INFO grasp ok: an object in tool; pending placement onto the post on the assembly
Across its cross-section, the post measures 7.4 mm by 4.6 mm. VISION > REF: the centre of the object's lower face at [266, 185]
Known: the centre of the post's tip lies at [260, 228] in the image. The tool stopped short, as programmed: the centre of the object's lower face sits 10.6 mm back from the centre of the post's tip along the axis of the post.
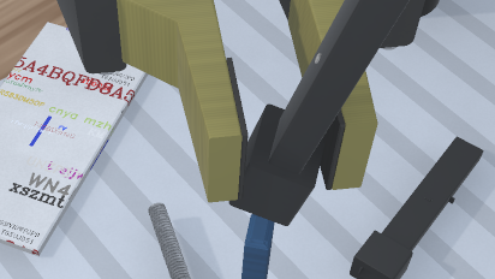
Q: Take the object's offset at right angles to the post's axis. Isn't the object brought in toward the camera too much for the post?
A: No
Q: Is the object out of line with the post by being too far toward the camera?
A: No
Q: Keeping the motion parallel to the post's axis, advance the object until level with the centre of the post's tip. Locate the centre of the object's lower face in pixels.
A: [262, 219]
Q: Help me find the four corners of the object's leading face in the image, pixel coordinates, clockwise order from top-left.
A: [245, 144], [303, 166], [288, 228], [227, 205]
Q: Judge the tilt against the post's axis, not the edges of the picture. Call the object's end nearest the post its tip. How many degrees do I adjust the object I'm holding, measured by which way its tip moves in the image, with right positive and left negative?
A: 14.6°
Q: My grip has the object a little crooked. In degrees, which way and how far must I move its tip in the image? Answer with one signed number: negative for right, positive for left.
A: -14.6°
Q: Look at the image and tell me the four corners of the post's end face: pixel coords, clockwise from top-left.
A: [253, 212], [272, 216], [267, 244], [247, 240]
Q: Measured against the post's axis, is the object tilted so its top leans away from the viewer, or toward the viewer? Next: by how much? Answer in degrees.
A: Toward, 1.3°
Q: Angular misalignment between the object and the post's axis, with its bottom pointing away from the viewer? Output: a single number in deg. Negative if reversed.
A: 1.3
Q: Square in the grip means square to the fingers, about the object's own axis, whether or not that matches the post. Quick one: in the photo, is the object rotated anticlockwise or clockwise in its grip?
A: It's rotated clockwise in its grip.
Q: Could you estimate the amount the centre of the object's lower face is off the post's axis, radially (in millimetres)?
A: 2 mm
